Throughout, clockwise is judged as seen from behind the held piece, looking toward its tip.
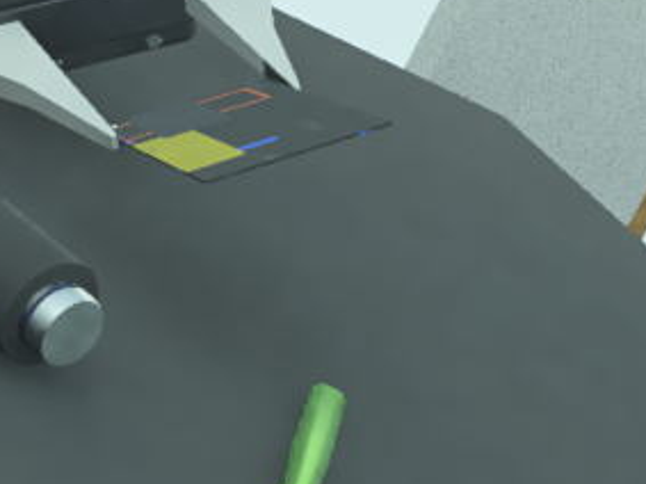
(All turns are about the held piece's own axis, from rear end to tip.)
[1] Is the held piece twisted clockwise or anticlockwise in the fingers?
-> Clockwise
